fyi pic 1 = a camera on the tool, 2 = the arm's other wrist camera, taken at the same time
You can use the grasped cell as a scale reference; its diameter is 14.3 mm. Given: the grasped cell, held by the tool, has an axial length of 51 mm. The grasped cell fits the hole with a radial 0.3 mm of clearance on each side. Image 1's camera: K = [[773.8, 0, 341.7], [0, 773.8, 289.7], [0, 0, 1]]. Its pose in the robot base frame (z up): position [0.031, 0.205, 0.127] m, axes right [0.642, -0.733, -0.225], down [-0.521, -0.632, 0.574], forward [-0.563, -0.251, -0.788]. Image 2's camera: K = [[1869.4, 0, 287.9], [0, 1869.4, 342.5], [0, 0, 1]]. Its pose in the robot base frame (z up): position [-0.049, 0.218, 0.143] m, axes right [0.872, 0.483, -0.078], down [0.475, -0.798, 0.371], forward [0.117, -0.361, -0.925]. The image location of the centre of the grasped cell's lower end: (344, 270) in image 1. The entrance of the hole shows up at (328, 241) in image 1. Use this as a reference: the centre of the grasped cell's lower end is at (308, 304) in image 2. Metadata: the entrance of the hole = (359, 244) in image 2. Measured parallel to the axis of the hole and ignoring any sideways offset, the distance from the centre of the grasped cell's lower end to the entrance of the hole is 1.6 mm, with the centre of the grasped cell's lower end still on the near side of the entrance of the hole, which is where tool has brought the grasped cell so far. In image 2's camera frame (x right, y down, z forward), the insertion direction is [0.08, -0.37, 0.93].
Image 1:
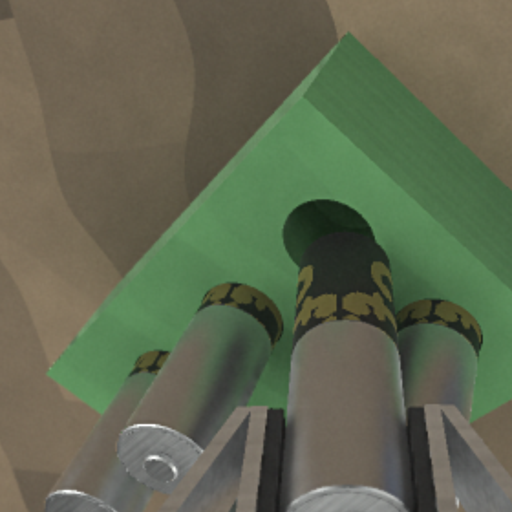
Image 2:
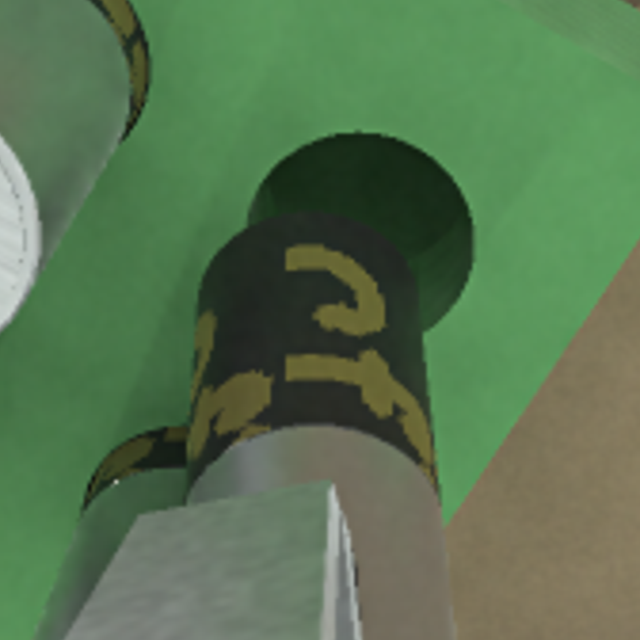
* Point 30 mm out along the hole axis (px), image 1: (271, 368)
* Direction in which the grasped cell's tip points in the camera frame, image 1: [0.00, -0.56, 0.83]
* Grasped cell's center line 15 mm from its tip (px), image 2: (310, 445)
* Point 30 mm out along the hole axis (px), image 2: (332, 439)
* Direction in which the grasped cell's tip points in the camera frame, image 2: [0.00, -0.56, 0.83]
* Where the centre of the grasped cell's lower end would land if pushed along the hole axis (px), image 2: (309, 295)
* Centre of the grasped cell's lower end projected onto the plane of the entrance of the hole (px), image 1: (346, 264)
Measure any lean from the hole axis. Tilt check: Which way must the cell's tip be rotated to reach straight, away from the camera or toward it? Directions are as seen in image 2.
The tip must be rotated 12° away from the camera.
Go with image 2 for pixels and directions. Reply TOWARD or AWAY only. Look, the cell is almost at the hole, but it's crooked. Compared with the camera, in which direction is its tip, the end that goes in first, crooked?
TOWARD
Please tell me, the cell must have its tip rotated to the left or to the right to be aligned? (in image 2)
To the right.
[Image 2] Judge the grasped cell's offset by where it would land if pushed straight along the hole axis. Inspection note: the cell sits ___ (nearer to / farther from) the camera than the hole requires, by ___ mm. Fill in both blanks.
Farther from, 4 mm
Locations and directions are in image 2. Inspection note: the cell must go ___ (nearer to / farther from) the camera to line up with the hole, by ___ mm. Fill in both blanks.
Nearer to, 4 mm
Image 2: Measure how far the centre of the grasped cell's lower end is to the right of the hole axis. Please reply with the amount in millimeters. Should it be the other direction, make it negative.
-3
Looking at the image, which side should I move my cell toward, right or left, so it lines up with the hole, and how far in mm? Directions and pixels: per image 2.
Right, 3 mm
